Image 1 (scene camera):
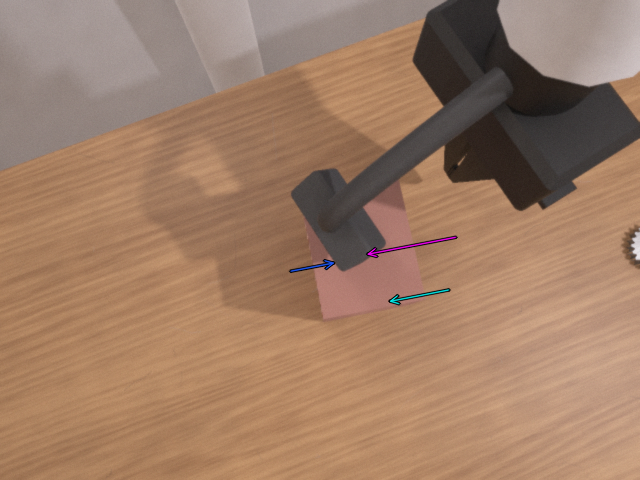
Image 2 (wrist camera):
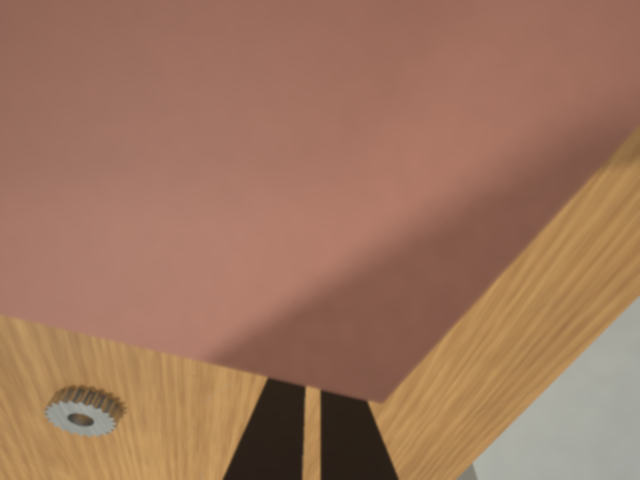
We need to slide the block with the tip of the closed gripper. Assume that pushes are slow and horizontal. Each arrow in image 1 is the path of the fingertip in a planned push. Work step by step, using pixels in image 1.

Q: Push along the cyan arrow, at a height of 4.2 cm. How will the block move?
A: Center of mass: (357, 256)
Path: (448, 289) to (390, 301)
Looking along the push, its line passes 3.5 cm left of the center of mass.
Pushing on the left turns it clockwise.
Answer: It slides, and turns clockwise by about 20° (seen from above).
